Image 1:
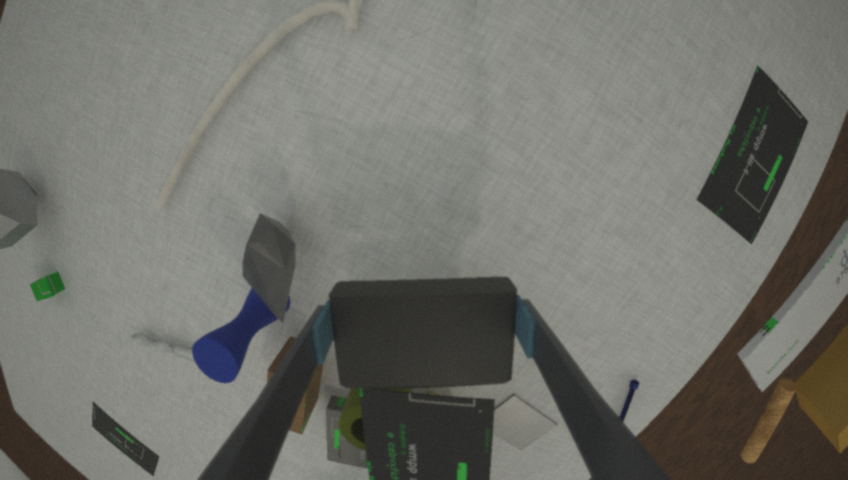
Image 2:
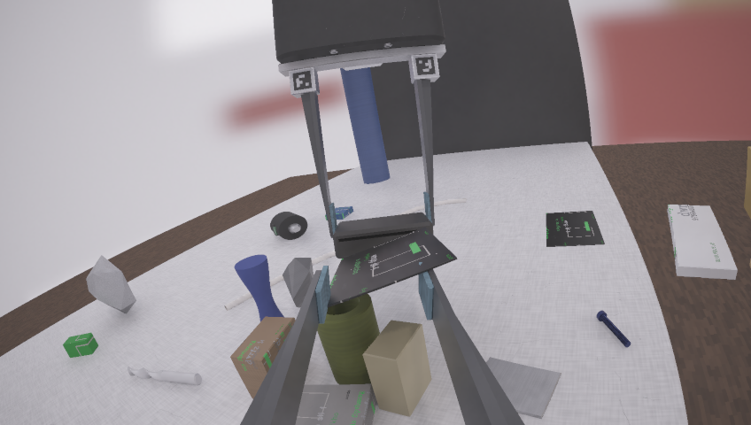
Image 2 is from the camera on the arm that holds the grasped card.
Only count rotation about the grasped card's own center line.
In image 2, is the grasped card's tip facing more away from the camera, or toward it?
Away

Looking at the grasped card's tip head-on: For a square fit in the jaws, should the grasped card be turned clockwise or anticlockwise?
Anticlockwise

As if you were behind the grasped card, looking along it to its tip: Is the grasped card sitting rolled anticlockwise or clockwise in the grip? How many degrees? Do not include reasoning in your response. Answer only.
Anticlockwise, 19 degrees

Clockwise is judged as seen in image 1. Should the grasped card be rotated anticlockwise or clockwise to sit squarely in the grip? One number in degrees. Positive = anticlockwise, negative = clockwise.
19
